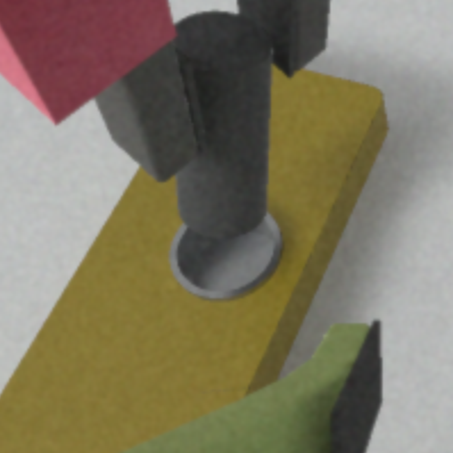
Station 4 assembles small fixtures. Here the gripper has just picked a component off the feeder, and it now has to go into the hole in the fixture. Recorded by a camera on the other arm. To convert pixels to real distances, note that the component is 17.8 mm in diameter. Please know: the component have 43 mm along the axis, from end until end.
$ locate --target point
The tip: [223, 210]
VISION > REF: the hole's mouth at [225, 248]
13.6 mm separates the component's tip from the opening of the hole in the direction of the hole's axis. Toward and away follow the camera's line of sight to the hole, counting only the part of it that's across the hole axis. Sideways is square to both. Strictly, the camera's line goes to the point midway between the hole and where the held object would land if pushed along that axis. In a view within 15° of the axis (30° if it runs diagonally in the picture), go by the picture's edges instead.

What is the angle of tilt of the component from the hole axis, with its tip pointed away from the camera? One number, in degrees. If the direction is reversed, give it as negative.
-6
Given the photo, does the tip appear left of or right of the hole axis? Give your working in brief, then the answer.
Tip at [223, 210], hole at [225, 248]
Gap along the axis ≈ 13.6 mm
Pushed straight in, it lands at [239, 241]
Its miss has a component of 15.4 px right
Scale that way ≈ 4.66 px/mm
Offset = 15.4 / 4.66 = 3.3 mm
Final answer: right
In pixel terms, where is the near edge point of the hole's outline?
[245, 285]
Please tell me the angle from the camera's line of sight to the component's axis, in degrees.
44°
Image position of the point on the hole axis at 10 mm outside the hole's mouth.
[213, 225]
